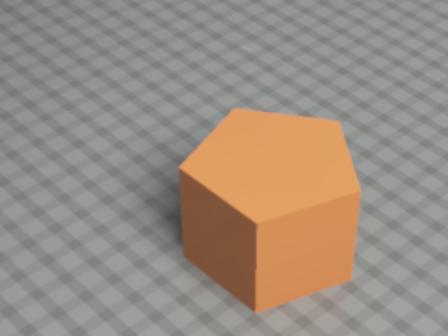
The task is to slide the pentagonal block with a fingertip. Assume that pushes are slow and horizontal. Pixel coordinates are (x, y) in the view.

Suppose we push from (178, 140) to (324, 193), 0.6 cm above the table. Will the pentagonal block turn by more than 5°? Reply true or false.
true
